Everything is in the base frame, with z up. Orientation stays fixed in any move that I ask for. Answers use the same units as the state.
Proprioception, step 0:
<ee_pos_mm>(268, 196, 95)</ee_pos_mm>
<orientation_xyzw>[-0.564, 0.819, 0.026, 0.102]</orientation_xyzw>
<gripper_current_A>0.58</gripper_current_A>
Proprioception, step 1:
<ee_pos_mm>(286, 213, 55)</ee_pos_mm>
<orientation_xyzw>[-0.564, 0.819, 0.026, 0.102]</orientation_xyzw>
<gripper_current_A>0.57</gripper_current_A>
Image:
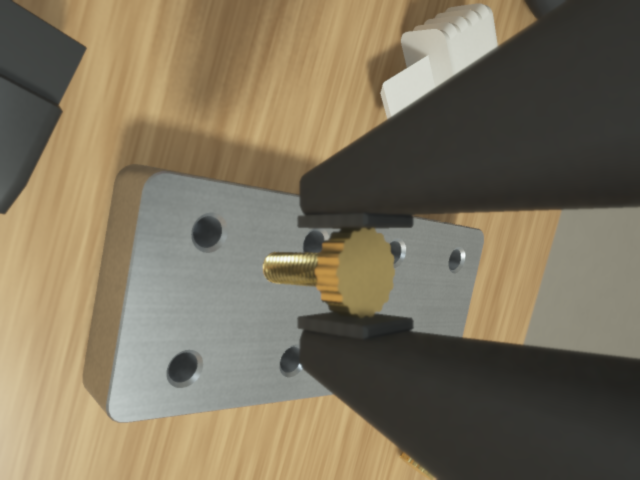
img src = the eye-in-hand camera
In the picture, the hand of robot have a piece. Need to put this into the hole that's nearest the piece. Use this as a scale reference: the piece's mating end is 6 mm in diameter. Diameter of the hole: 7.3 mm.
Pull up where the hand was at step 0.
(268, 196, 95)
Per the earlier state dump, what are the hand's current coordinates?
(286, 213, 55)
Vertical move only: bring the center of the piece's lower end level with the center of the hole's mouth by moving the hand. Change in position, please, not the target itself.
(0, 0, -26)
